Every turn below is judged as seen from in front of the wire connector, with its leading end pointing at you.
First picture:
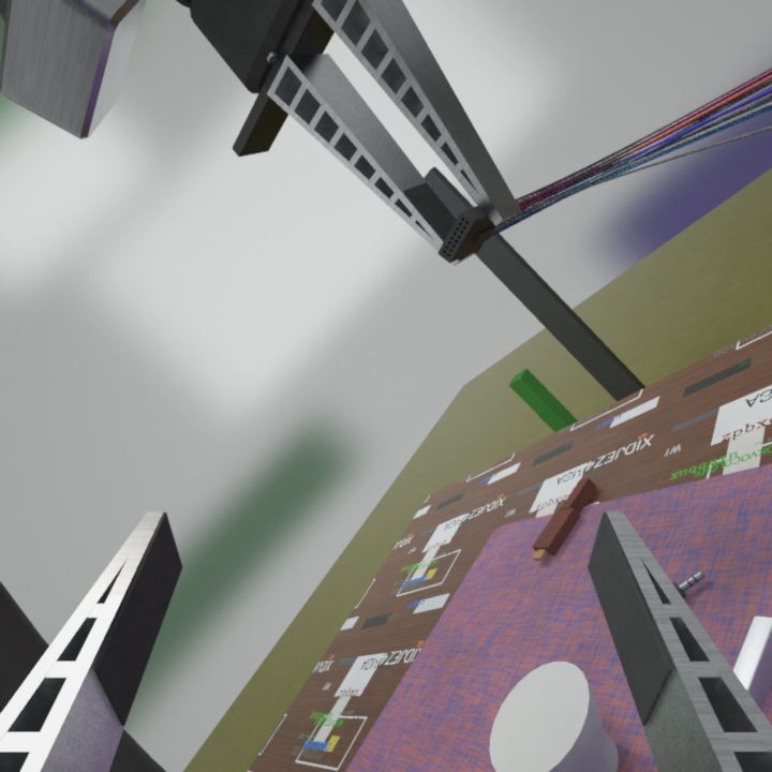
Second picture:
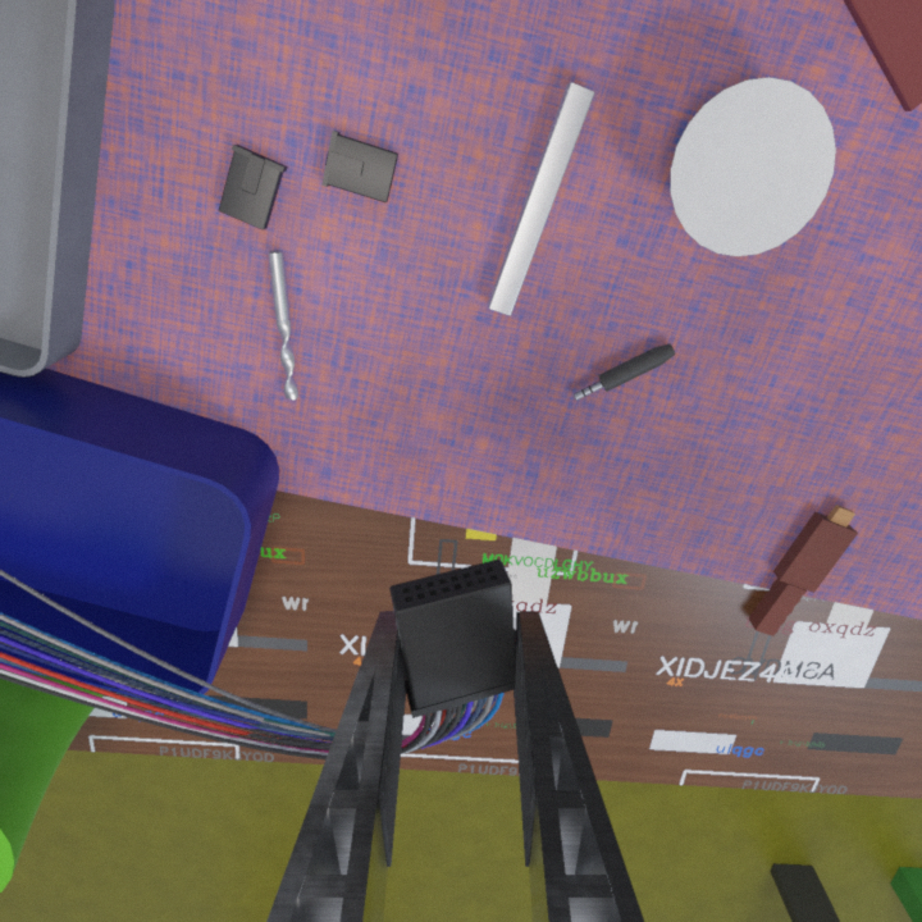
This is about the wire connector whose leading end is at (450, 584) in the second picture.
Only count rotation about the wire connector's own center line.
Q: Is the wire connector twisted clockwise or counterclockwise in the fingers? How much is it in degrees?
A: counterclockwise, 15 degrees
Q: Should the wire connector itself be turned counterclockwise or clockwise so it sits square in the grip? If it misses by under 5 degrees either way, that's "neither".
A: clockwise
